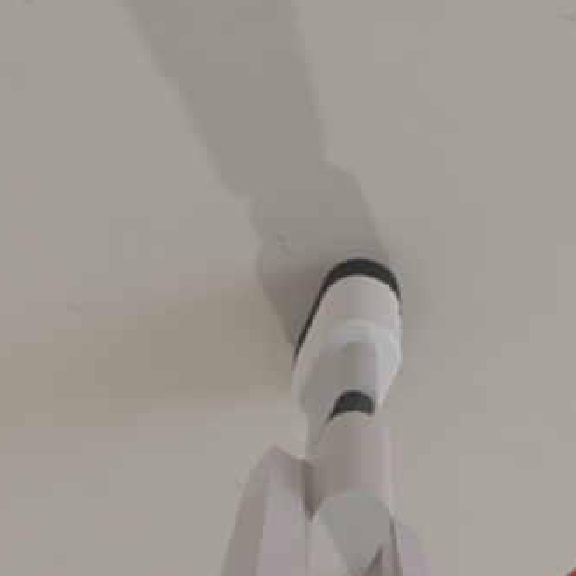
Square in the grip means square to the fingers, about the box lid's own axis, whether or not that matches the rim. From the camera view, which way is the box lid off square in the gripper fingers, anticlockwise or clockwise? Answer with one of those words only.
anticlockwise
